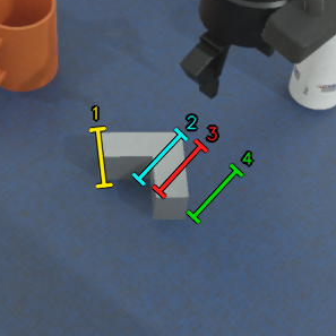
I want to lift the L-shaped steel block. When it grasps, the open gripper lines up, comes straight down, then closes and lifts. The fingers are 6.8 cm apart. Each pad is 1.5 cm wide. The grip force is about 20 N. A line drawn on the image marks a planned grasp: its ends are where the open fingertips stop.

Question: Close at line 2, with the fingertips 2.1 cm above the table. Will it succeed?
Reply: Yes
